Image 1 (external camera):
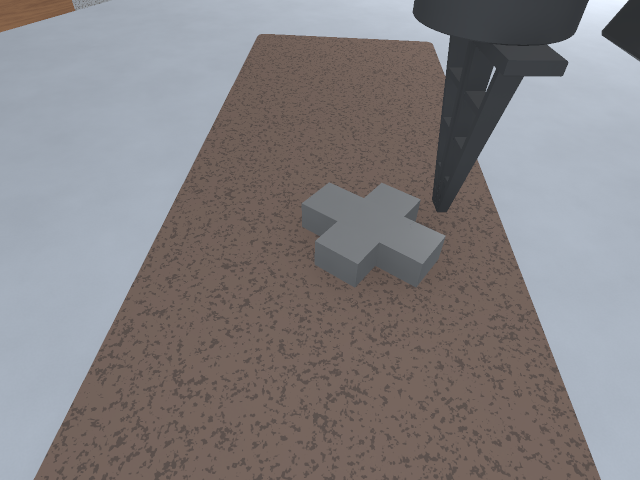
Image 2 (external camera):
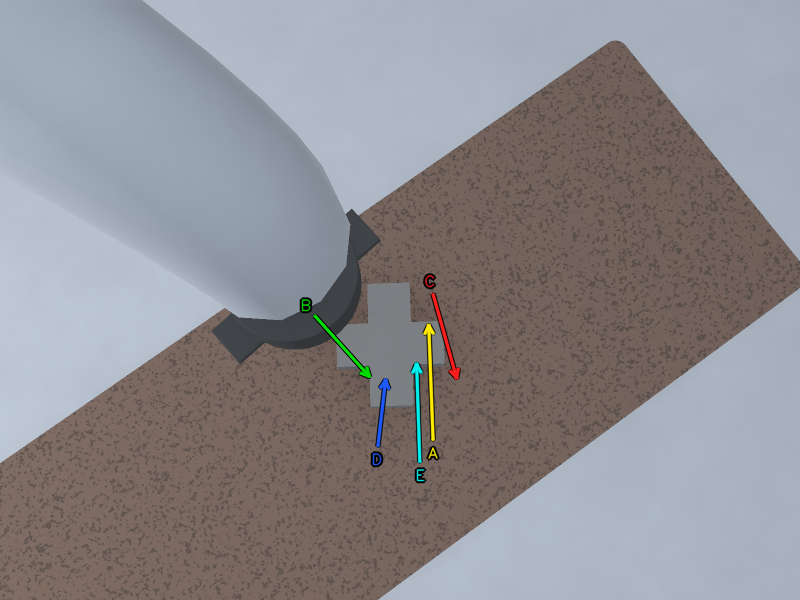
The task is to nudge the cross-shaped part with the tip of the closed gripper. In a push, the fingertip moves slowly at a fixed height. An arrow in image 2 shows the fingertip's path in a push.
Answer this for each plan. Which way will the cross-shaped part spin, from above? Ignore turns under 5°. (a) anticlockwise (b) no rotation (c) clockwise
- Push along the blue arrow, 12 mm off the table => b
